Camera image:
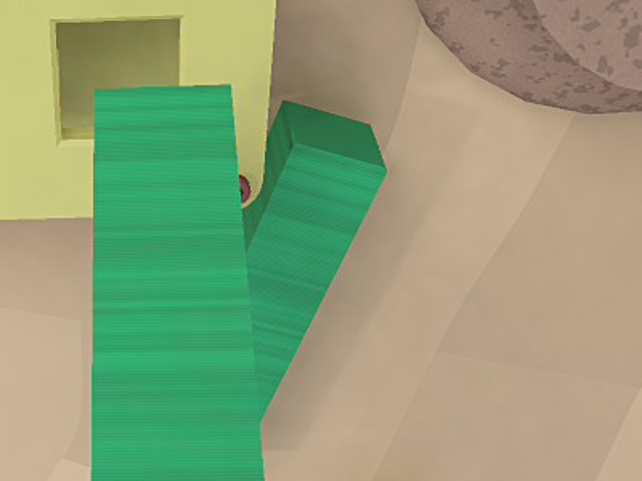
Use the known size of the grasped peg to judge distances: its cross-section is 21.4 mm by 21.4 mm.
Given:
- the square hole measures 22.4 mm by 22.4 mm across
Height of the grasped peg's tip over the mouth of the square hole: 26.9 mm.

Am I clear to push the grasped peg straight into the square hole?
No. Swing the grasped peg's back end 16° nearer to the camera, pivoting on its leading end. Move the grasped peg 6.9 mm to the left and 2.3 mm further from the camera. Then slide it straight in.
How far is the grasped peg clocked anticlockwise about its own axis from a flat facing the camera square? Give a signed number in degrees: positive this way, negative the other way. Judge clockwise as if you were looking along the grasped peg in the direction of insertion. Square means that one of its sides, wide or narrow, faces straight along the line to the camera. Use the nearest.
-2
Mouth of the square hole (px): (119, 83)
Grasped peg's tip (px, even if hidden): (161, 137)
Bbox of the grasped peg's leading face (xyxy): [97, 84, 227, 184]
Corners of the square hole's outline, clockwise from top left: (54, 25), (181, 20), (179, 138), (61, 142)
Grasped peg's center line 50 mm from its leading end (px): (170, 382)
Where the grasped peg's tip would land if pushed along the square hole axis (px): (156, 69)
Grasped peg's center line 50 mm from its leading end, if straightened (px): (173, 309)
